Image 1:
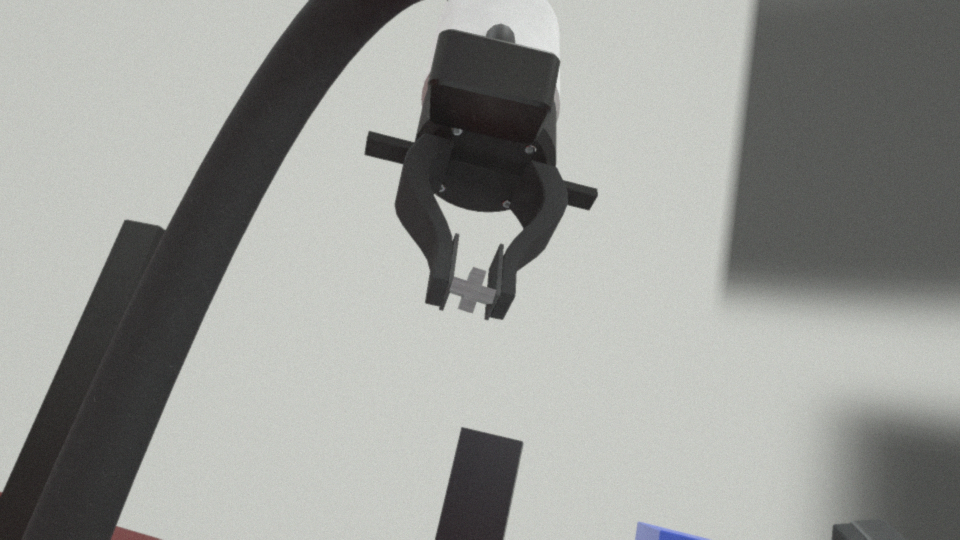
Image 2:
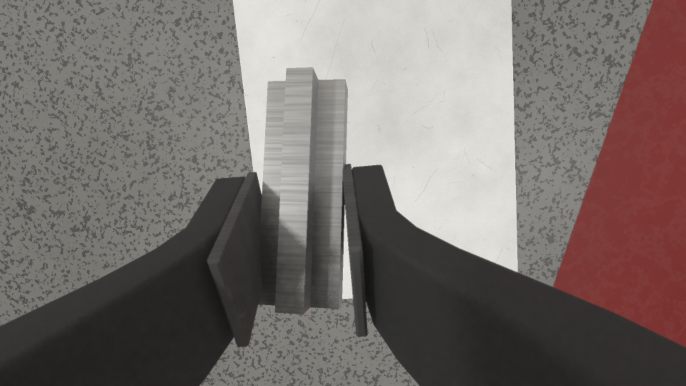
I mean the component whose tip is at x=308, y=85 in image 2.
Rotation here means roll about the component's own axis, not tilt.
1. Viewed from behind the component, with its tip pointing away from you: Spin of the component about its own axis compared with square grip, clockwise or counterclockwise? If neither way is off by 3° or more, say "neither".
Counterclockwise
